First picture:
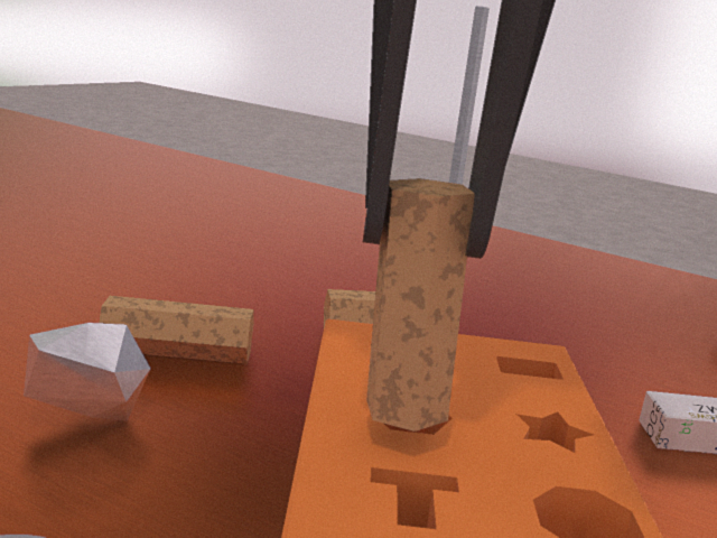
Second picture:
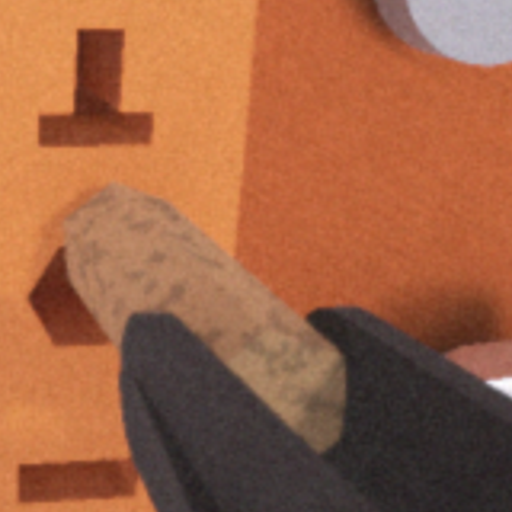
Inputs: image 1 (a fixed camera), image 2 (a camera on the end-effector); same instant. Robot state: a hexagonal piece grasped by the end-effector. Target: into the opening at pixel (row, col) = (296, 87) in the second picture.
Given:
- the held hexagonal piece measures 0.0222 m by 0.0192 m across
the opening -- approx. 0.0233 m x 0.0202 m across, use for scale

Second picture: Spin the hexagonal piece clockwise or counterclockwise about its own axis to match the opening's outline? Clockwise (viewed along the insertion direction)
counterclockwise
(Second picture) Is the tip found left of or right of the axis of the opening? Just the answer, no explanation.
right
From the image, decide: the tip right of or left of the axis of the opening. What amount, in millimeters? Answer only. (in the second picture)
3 mm right
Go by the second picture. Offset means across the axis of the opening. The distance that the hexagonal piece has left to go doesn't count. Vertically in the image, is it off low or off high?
High
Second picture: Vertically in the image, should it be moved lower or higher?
Lower
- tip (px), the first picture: (406, 410)
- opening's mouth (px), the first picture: (410, 413)
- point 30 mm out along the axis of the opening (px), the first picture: (425, 313)
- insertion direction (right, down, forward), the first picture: [-0.11, 0.94, 0.32]
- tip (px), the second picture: (118, 240)
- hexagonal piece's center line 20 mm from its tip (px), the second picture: (158, 285)
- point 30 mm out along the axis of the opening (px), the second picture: (135, 368)
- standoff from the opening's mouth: 8 mm
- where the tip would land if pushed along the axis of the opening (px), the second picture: (105, 225)
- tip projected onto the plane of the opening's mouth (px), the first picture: (402, 438)
